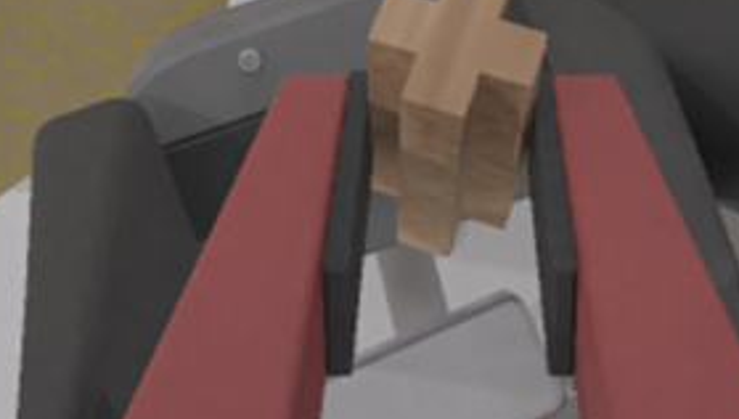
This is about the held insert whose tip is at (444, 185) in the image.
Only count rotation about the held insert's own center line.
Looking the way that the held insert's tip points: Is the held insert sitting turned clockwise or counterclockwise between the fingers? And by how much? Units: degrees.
Clockwise, 18°
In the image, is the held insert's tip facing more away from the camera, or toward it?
Away
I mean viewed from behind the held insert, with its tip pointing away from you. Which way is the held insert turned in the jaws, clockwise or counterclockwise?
Clockwise
